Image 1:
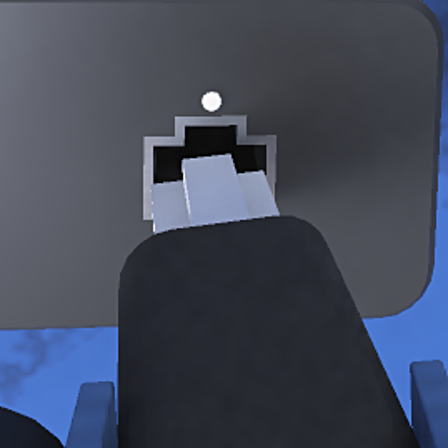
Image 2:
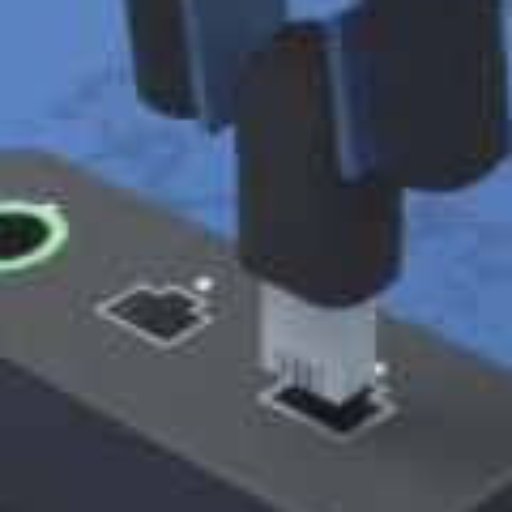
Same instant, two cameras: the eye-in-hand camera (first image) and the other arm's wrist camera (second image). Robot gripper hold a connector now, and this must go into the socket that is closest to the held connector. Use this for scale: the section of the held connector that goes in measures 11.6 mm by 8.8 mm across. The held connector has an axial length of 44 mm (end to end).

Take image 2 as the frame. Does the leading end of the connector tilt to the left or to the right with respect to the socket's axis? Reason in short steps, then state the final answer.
Leading end at (318, 373)
30 mm back along its center line: (320, 154)
If it were straight, that would be at (303, 148)
The difference has a component of 16.0 px to the right
At about 9.08 px/mm, that's 16.0 / 9.08 = 1.8 mm
Its rear end leans asin(1.8 / 30) = 3° that way, so its leading end points to the left
Final answer: left
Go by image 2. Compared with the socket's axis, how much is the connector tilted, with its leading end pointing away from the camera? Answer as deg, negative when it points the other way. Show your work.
Leading end at (318, 373)
30 mm back along its center line: (320, 154)
If it were straight, that would be at (303, 148)
The difference has a component of 6.1 px nearer to the camera
At about 4.38 px/mm, that's 6.1 / 4.38 = 1.4 mm
Its rear end leans asin(1.4 / 30) = 3° that way, so its leading end points further from the camera
Final answer: 3
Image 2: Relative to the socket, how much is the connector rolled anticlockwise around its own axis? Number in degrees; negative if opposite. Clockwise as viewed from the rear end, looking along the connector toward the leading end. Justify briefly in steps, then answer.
Across its leading end, its midline runs from (280, 354) to (356, 393)
Matched to the socket, that would run from (282, 353) to (354, 394)
So it's rolled about 4° anticlockwise
Final answer: 4
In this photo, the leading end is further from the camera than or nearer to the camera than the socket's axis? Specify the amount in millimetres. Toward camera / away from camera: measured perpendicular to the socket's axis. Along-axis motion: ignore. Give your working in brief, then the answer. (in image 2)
Image 2: leading end at (318, 373), socket at (327, 403)
Image 1: leading end at (209, 207), socket at (209, 177)
Let g be the gap along the axis, d the offset away from image 2's camera, and s the offset to the right in image 2
s ≈ -0.8 mm
In image 2 it looks 3.5 mm out along the axis: 0.82 g + 0.57 d = 3.5
In image 1 it looks 2.8 mm out along the axis: 0.44 g - 0.67 d - 0.59 s = 2.8
Solving: g = 4.6 mm, d = -0.5 mm
Final answer: nearer, 0.5 mm
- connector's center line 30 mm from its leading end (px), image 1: (255, 428)
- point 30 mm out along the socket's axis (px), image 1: (222, 373)
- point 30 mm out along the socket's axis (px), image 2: (313, 181)
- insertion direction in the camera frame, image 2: [0.02, 0.87, 0.50]
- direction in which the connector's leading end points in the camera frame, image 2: [-0.04, 0.85, 0.53]
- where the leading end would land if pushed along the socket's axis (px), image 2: (320, 406)
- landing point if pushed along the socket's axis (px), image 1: (207, 185)
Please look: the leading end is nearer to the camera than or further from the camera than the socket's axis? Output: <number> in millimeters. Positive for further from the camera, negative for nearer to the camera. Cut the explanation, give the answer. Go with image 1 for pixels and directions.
0.9
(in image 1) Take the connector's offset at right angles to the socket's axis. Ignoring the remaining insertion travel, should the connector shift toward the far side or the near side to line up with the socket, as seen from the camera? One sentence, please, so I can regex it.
It should shift toward the near side.
